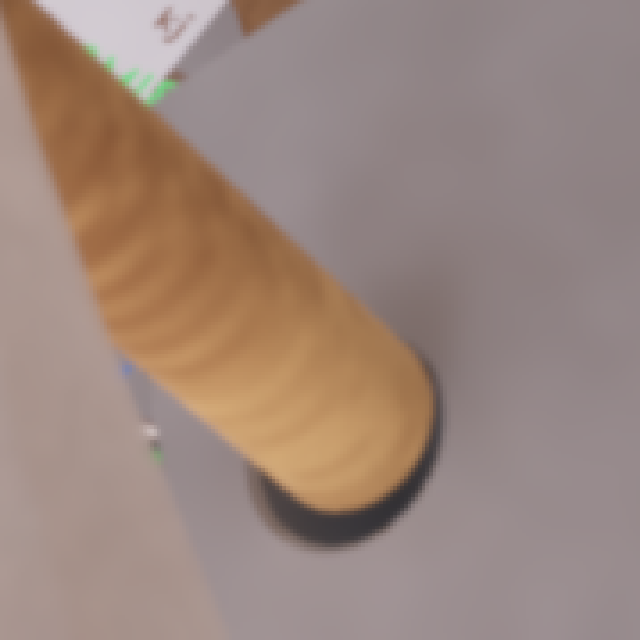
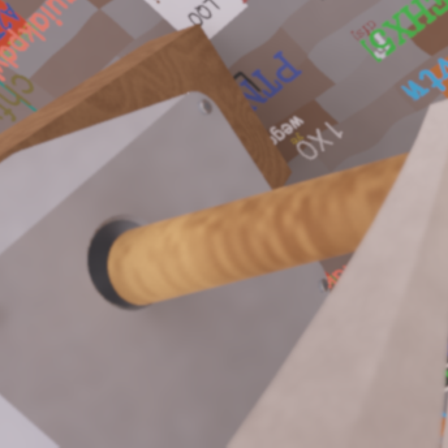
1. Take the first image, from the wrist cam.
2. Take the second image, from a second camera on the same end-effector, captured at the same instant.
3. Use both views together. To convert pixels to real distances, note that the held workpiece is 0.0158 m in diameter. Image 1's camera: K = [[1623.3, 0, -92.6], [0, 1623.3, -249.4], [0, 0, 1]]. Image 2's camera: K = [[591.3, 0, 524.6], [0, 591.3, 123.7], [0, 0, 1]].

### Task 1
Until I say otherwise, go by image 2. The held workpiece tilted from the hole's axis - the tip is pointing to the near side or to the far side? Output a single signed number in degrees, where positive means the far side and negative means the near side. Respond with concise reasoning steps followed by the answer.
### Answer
Tip at (142, 265)
50 mm back along its center line: (360, 207)
If it were straight, that would be at (361, 199)
The difference has a component of 2.8 px to the near side
At about 2.26 px/mm, that's 2.8 / 2.26 = 1.2 mm
Its rear end leans asin(1.2 / 50) = 1° that way, so its tip points to the far side
Answer: +1
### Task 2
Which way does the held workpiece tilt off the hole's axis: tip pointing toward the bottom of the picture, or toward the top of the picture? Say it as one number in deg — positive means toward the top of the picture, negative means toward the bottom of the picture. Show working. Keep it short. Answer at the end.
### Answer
Tip at (142, 265)
50 mm back along its center line: (360, 207)
If it were straight, that would be at (361, 199)
The difference has a component of 7.4 px toward the bottom of the picture
At about 5.14 px/mm, that's 7.4 / 5.14 = 1.4 mm
Its rear end leans asin(1.4 / 50) = 2° that way, so its tip points toward the top of the picture
Answer: +2
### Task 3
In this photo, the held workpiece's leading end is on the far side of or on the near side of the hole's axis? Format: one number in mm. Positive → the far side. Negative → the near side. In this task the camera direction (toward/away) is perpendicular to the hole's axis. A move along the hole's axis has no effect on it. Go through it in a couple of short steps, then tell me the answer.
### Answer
Image 2: tip at (142, 265), hole at (131, 261)
Image 1: tip at (349, 418), hole at (341, 436)
Let g be the gap along the axis, d the offset away from image 2's camera, and s the offset downward in image 2
s ≈ 1.6 mm
In image 2 it looks 1.6 mm out along the axis: 0.73 g + 0.68 d = 1.6
In image 1 it looks -1.6 mm across the axis (down is positive): -0.83 d - 0.56 s = -1.6
Solving: g = 1.4 mm, d = 0.8 mm
Answer: +0.8
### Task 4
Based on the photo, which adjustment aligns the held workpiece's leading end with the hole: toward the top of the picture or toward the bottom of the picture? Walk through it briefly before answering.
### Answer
Tip at (142, 265), hole at (131, 261)
Gap along the axis ≈ 1.4 mm
Pushed straight in, it lands at (136, 267)
Its miss has a component of 7.6 px toward the bottom of the picture
Scale that way ≈ 4.83 px/mm
Offset = 7.6 / 4.83 = 1.6 mm
Answer: up
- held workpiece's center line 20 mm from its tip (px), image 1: (212, 298)
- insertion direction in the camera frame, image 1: [0.67, 0.65, 0.35]
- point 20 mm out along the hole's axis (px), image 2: (215, 235)
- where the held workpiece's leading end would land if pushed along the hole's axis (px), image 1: (358, 426)
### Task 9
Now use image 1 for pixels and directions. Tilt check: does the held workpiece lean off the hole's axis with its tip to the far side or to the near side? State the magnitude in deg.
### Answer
far side, 2°
